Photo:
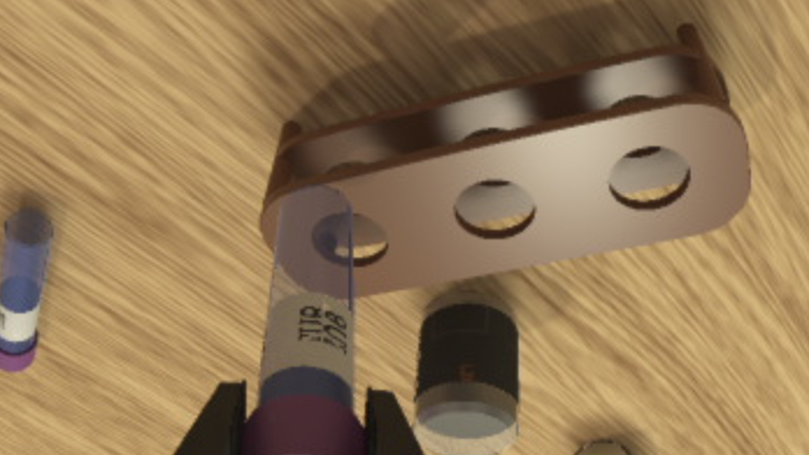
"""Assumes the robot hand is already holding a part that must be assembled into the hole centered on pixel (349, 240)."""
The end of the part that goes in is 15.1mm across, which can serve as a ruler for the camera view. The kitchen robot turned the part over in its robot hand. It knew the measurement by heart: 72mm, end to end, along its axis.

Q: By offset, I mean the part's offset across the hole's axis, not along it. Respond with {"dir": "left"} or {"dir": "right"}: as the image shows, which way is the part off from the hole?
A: {"dir": "left"}
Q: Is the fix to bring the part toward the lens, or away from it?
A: Away from the lens, 18.2 mm.
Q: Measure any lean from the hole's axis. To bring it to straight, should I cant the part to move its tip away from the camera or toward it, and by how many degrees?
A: Tip toward the camera, 12°
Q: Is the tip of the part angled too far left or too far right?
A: Too far left
